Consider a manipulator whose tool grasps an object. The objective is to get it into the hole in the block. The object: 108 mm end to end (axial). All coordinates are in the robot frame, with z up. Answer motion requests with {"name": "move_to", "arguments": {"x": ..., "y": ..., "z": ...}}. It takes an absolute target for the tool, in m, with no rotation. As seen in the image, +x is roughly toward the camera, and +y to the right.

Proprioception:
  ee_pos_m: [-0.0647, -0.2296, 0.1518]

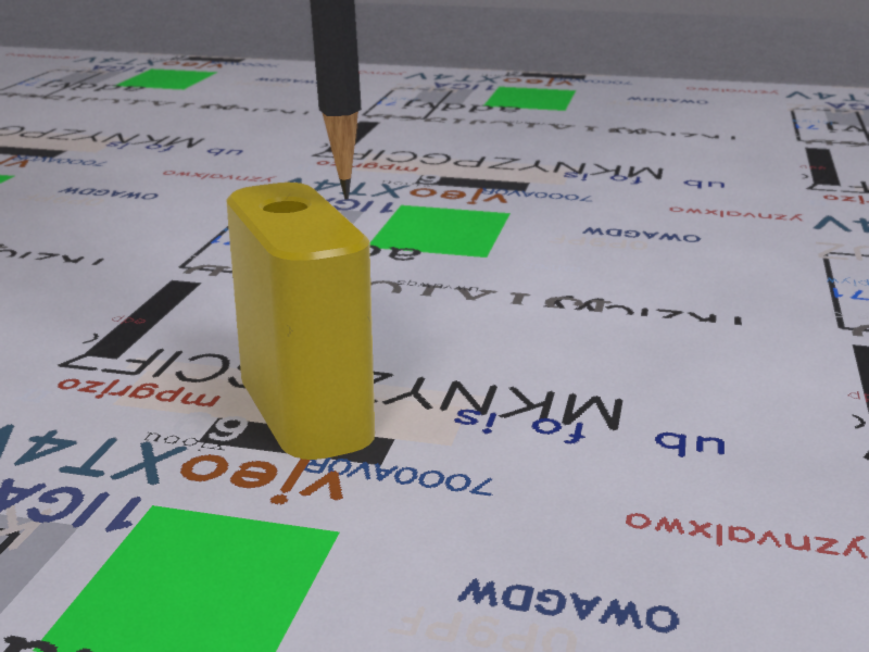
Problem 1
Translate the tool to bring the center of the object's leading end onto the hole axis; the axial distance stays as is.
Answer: {"name": "move_to", "arguments": {"x": -0.0652, "y": -0.2451, "z": 0.1518}}
